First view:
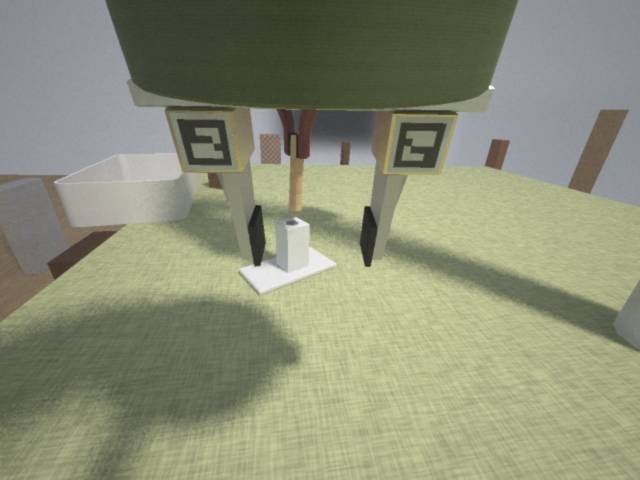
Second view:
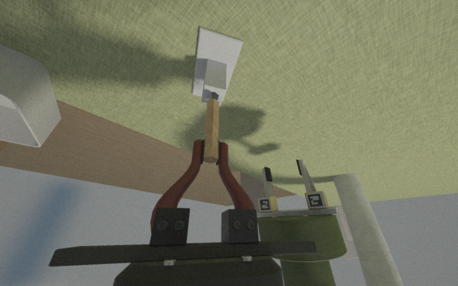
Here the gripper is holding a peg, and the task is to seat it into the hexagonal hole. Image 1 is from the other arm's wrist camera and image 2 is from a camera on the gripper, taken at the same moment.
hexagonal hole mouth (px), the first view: (292, 223)
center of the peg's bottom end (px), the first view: (294, 209)
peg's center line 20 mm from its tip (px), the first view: (295, 185)
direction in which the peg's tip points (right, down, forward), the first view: [-0.08, 0.90, 0.42]
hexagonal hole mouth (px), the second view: (213, 96)
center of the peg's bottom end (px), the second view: (212, 103)
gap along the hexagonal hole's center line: 11.8 mm
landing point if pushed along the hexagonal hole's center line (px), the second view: (213, 94)
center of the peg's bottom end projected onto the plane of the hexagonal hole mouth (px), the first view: (295, 222)

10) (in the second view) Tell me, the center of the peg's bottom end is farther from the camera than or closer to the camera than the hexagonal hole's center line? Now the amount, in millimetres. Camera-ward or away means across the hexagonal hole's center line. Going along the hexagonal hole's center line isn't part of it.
2.7 mm closer

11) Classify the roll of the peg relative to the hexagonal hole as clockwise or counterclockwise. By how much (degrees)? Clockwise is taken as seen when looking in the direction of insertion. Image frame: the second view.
2° counterclockwise
